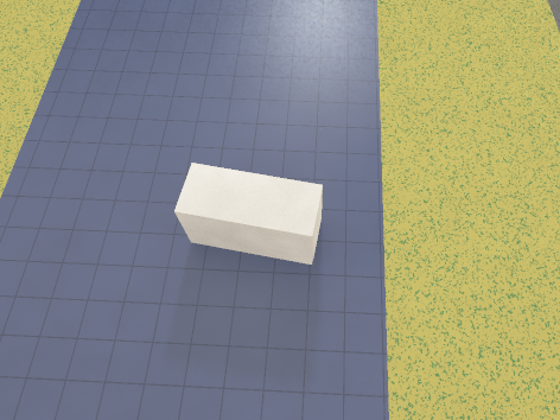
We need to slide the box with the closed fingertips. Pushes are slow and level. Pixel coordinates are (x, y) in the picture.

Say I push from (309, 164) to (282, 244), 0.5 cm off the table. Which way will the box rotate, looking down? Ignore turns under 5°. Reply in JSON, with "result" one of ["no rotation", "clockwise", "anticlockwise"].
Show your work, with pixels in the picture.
In the picture, it goes mostly down.
The center of mass is at (253, 215). Projected to the push's height, it's at (256, 226).
The push's line passes right of the center of mass.
Pushing down, right of the center of mass, turns it clockwise.
Answer: {"result": "clockwise"}
